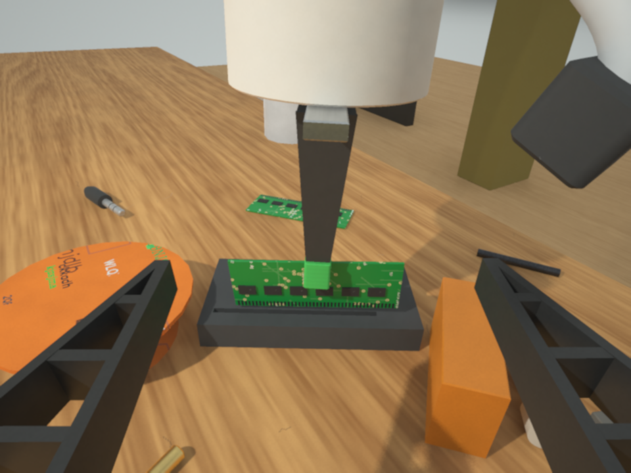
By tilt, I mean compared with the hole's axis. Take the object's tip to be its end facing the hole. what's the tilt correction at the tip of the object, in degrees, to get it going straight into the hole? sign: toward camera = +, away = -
+6°
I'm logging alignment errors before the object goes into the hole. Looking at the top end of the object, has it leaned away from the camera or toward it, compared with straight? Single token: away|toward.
toward
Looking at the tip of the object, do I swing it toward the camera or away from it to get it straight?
Toward
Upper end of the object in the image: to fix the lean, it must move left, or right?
right
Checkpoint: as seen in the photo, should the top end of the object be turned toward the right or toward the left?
right
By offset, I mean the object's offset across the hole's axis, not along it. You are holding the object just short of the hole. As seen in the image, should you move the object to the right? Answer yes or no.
No
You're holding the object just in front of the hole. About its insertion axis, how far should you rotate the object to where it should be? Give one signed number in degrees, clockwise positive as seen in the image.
-2°
